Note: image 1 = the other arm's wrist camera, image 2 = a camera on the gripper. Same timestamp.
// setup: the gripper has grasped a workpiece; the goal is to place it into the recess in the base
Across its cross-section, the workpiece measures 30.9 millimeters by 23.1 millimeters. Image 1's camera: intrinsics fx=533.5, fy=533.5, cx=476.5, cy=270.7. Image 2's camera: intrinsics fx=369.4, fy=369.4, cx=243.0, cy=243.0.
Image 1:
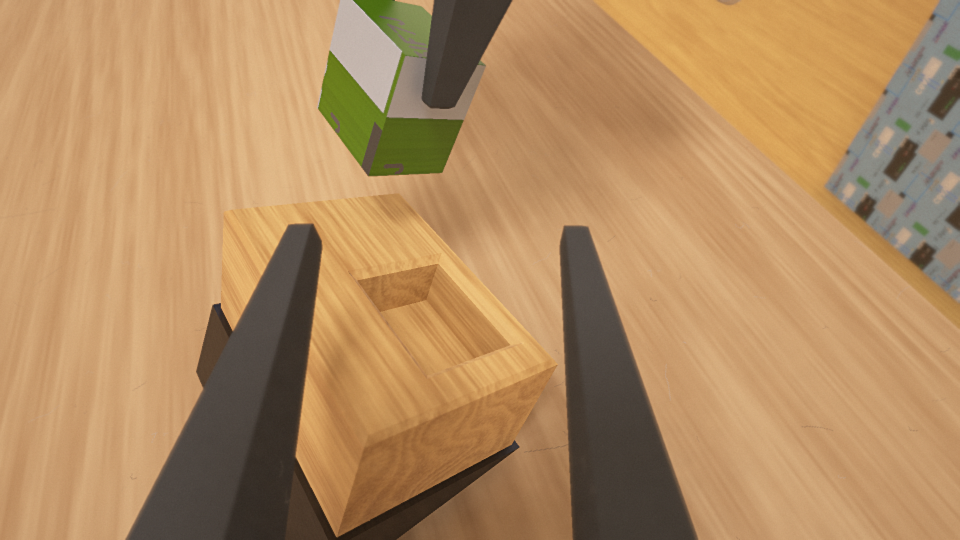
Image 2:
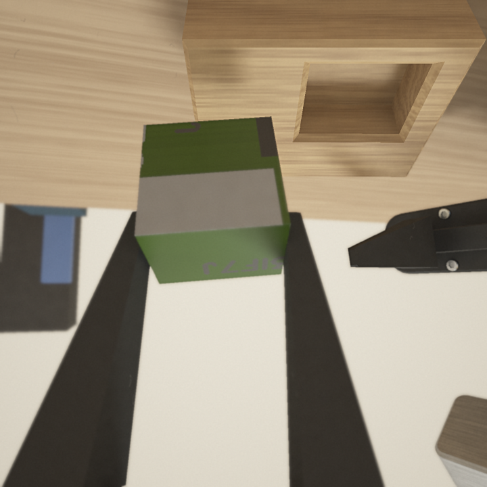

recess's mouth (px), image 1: (435, 306)
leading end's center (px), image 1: (379, 140)
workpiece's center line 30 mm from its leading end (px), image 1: (412, 34)
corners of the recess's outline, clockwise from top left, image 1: (358, 274), (440, 258), (513, 339), (429, 369)
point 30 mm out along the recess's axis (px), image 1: (470, 207)
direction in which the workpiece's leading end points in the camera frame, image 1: [-0.37, 0.70, 0.60]
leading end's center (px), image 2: (211, 154)
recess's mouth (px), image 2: (359, 106)
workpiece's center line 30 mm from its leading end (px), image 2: (217, 251)
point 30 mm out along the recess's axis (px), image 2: (375, 185)
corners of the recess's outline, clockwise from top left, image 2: (310, 68), (434, 68), (400, 138), (299, 137)
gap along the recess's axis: 22.5 mm
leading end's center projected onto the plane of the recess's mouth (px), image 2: (216, 97)
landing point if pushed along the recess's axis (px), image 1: (365, 209)

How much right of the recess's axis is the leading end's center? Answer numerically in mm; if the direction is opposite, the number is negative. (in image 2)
-42.4

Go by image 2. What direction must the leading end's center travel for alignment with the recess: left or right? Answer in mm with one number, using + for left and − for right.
-42.4

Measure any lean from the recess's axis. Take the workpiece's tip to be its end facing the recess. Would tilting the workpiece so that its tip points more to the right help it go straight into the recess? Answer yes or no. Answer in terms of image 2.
yes

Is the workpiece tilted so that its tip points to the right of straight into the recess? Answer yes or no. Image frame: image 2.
no

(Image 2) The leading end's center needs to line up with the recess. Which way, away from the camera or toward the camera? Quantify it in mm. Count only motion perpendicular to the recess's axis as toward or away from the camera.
away, 9.5 mm

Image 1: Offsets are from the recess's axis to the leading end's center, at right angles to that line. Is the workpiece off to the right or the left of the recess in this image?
The left

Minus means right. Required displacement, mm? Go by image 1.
-25.2 mm

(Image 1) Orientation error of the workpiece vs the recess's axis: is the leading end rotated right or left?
left
